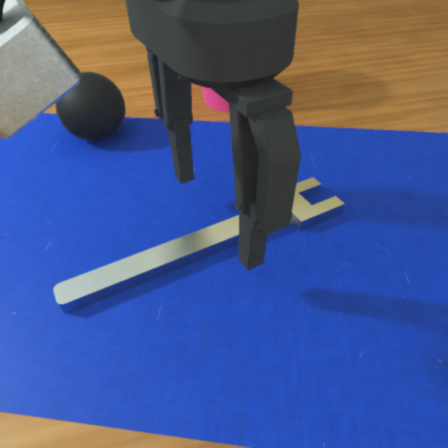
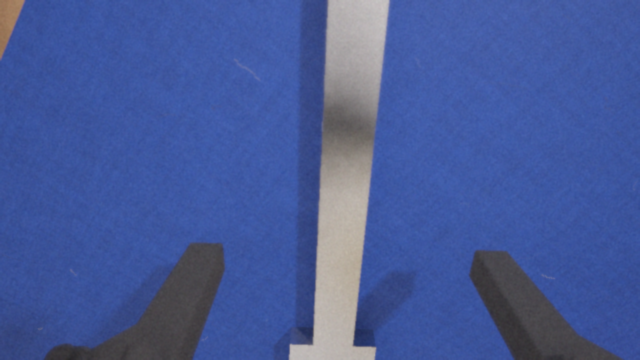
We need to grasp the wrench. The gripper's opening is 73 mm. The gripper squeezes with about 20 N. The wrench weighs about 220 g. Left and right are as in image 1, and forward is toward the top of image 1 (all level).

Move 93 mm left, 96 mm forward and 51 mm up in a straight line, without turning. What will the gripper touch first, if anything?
Nothing
